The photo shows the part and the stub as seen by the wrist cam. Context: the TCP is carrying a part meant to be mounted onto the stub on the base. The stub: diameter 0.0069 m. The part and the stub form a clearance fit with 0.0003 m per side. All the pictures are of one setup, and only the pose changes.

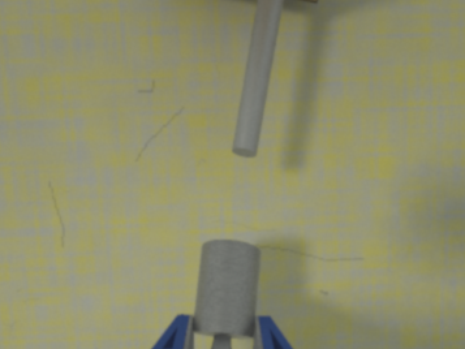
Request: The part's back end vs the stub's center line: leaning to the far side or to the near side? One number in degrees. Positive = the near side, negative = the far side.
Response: +11.3

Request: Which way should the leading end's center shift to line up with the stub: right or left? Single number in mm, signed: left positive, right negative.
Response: +1

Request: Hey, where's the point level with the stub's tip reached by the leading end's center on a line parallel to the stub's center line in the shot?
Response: [248, 154]

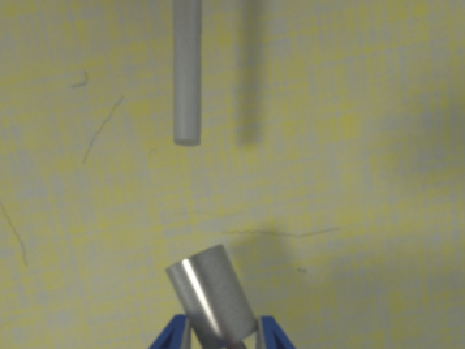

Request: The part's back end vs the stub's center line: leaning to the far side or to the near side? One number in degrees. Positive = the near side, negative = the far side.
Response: +3.4

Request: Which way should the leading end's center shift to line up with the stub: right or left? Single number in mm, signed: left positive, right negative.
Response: +2

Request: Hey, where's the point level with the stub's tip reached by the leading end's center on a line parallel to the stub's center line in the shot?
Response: [194, 143]

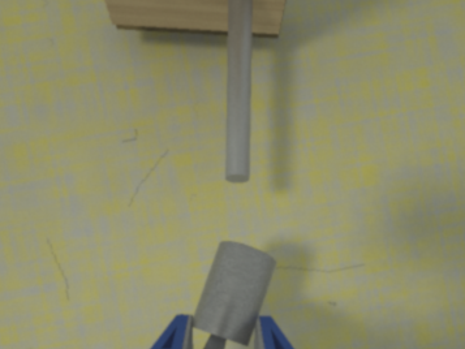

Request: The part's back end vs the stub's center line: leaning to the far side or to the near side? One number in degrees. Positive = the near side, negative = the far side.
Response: +2.3

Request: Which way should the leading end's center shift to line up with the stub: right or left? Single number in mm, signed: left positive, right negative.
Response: +3

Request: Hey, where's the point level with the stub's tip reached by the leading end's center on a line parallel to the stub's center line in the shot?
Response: [249, 177]

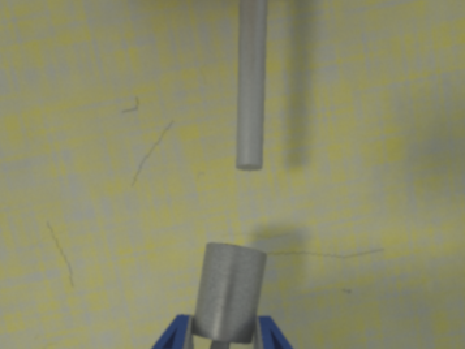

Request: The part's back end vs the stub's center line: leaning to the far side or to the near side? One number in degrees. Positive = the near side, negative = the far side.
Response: +4.0

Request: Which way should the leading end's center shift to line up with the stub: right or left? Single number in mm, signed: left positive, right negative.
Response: -3

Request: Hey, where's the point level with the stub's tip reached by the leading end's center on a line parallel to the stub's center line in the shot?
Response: [238, 170]

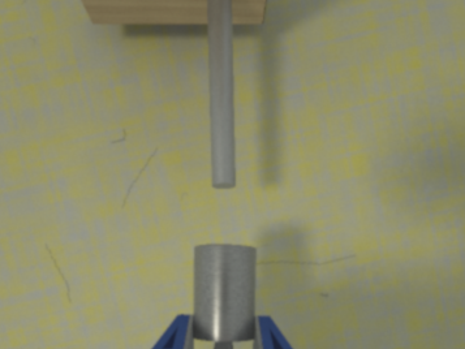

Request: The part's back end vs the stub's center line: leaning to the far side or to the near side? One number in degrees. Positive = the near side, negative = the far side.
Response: +0.3

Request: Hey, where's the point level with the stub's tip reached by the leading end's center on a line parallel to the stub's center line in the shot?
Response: [223, 178]

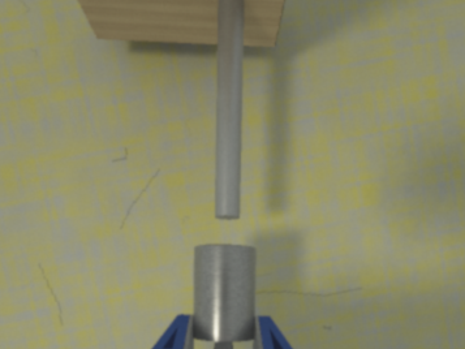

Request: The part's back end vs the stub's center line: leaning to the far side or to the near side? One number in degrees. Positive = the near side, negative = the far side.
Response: 0.0

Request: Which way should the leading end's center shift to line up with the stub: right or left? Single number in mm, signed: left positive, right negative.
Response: 0

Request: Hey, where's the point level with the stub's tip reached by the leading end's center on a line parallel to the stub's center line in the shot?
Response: [225, 216]

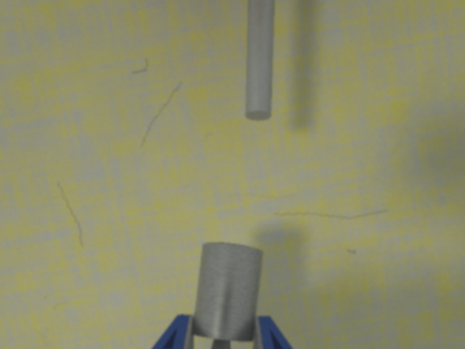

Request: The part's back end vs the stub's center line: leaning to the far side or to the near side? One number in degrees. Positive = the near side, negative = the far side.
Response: +5.3

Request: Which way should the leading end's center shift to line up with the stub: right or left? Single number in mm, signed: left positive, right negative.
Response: -6

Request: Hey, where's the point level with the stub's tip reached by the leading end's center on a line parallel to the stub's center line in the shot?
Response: [235, 115]

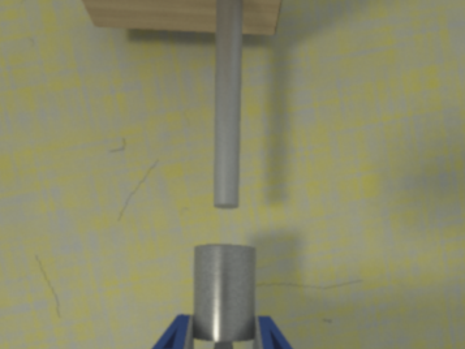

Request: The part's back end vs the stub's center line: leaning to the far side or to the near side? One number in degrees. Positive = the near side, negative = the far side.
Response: 0.0

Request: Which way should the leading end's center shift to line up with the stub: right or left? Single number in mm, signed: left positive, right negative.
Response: 0

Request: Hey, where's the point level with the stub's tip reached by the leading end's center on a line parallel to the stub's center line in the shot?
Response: [226, 206]
